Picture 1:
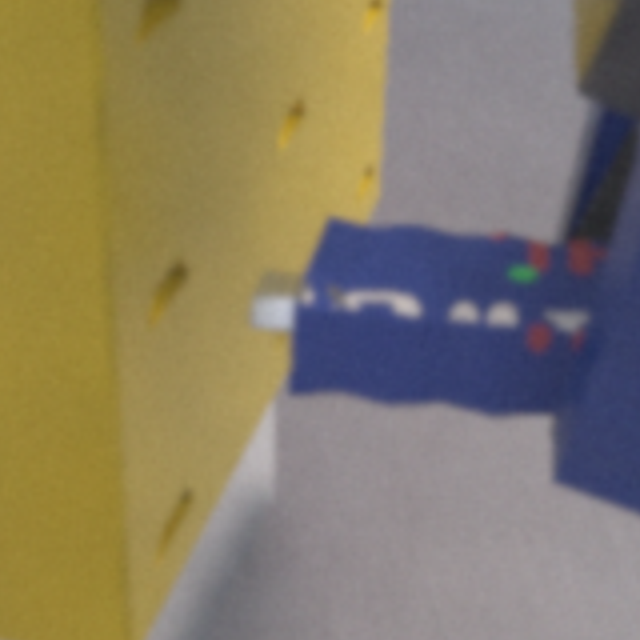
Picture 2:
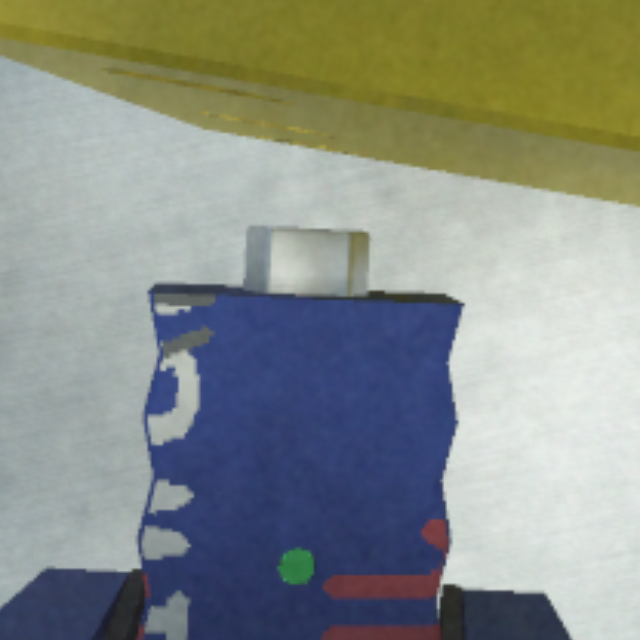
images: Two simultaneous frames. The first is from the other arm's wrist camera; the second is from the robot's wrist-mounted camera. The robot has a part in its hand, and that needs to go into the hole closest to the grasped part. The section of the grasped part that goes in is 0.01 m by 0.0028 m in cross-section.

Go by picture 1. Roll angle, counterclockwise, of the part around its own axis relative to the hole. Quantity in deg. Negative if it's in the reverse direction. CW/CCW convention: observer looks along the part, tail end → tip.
-9

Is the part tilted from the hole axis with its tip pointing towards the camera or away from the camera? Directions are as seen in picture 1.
towards

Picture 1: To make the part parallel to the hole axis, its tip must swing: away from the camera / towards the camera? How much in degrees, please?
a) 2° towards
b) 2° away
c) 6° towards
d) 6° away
d

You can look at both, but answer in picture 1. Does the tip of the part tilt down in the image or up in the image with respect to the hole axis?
down

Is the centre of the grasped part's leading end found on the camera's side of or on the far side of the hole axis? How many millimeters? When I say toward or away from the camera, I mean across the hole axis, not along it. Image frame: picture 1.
far side, 5 mm

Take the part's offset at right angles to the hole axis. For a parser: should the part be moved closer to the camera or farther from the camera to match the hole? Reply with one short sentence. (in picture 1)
It should be moved closer to the camera.
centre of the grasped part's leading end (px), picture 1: x=258, y=294
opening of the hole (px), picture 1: x=168, y=289
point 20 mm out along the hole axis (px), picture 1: x=372, y=323
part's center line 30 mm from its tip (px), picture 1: x=566, y=325
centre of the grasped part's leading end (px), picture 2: x=309, y=229
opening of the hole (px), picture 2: x=266, y=124
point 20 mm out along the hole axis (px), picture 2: x=222, y=377
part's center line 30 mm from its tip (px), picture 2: x=291, y=604
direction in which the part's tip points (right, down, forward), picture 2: [0.05, -1.00, -0.02]
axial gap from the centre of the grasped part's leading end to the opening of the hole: 7 mm
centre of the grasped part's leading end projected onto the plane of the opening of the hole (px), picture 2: x=326, y=136
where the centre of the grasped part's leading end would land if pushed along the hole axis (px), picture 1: x=185, y=282
